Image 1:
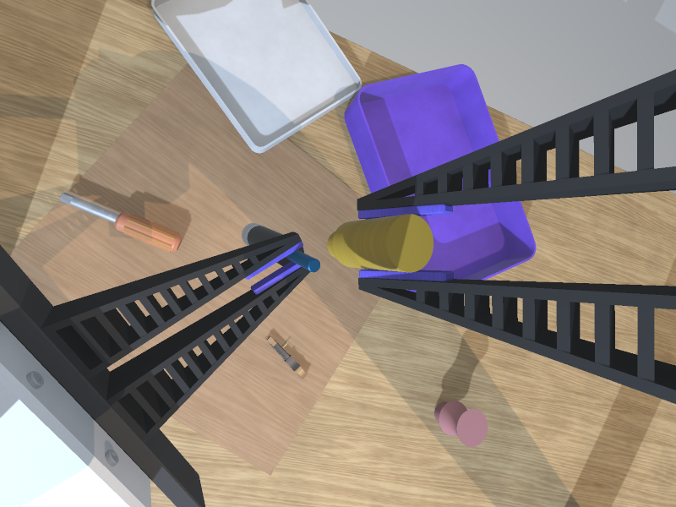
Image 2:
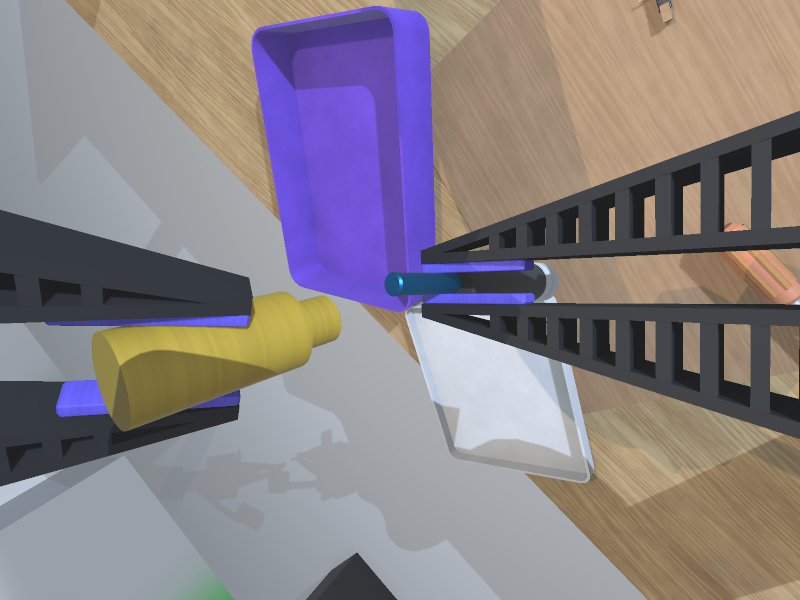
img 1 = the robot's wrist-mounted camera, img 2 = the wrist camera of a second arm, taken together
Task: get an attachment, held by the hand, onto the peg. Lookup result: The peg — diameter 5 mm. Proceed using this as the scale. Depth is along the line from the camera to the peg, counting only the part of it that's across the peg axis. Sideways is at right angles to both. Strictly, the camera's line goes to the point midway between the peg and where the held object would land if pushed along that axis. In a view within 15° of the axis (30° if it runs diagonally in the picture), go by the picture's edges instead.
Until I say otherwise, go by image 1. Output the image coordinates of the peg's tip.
(314, 265)
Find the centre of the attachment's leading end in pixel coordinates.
(339, 244)
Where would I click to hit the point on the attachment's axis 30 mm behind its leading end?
(391, 243)
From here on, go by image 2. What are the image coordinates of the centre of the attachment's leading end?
(327, 318)
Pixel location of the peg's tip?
(391, 284)
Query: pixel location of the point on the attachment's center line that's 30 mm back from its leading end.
(172, 363)
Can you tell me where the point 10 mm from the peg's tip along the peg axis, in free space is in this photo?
(357, 284)
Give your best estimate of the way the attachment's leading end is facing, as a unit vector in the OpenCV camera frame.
[0.67, -0.20, 0.71]
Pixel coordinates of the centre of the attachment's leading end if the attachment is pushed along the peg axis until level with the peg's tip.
(365, 314)
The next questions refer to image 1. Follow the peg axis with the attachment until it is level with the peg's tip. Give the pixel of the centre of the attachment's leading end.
(324, 239)
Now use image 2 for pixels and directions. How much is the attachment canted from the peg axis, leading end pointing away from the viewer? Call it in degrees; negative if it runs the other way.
-4
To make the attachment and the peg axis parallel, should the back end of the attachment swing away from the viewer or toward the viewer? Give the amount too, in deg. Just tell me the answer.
Toward, 4°
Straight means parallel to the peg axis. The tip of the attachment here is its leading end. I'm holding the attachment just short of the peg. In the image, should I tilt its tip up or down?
Down
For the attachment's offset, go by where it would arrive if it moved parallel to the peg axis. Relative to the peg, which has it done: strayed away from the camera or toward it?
away
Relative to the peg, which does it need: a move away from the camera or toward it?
toward
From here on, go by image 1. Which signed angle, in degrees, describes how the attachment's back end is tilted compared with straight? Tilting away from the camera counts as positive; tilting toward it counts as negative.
-5°
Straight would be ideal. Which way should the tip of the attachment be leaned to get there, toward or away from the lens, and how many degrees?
Toward the lens, 5°
